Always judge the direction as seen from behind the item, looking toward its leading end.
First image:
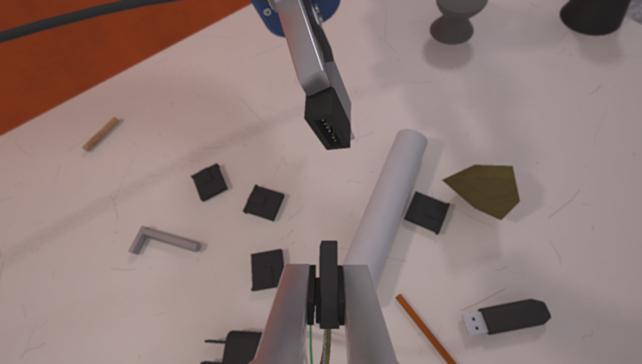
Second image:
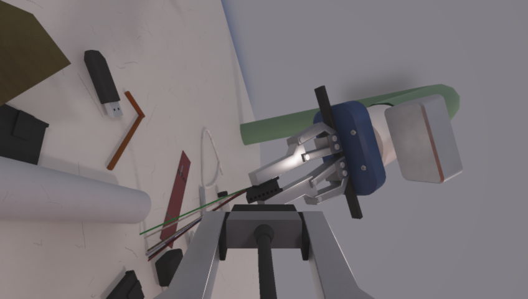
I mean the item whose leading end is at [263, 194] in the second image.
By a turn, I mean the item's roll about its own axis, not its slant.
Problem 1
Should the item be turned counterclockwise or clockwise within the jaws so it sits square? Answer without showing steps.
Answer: Counterclockwise
